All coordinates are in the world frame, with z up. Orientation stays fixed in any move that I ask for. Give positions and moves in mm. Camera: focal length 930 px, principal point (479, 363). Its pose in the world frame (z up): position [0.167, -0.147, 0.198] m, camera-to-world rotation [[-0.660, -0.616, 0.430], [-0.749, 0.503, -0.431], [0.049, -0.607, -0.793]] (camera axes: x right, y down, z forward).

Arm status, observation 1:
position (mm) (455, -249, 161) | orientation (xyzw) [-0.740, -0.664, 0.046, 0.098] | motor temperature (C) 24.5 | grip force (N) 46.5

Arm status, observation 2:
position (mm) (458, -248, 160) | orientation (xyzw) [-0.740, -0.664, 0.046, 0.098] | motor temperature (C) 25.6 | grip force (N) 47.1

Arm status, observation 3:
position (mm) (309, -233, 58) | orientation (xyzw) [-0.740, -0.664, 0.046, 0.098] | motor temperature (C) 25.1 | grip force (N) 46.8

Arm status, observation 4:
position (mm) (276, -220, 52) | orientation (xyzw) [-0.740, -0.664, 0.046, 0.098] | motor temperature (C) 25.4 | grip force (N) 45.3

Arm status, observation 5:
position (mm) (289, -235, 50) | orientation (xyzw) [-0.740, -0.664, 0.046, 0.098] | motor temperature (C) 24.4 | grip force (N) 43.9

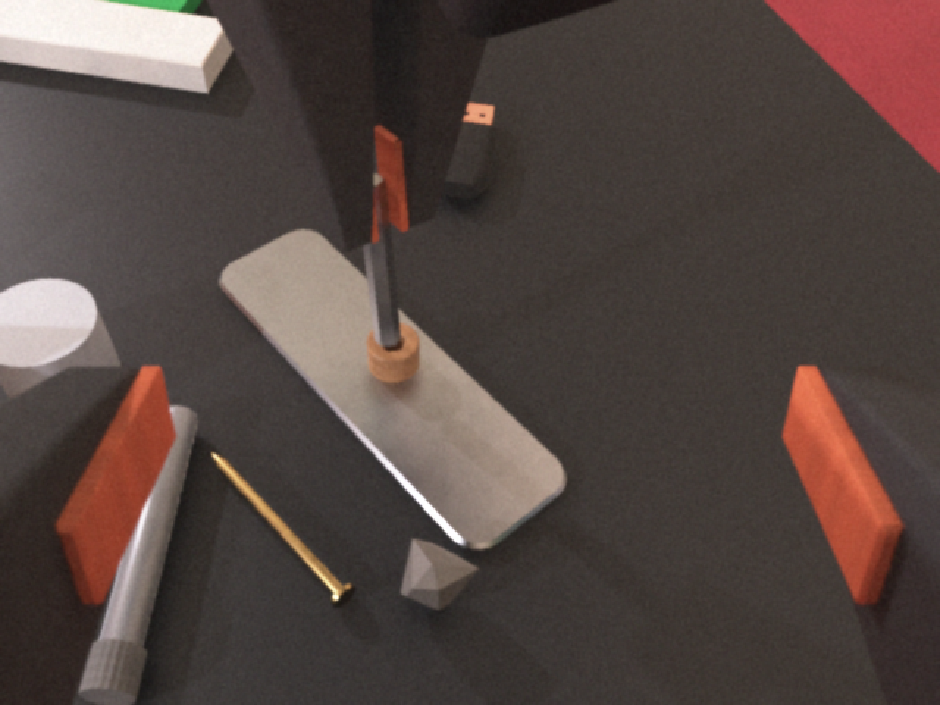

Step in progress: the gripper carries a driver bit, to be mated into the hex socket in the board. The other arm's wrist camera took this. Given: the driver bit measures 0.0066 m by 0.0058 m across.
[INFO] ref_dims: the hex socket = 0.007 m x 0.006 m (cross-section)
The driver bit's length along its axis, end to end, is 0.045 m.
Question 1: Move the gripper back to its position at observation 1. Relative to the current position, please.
(166, -14, 111)
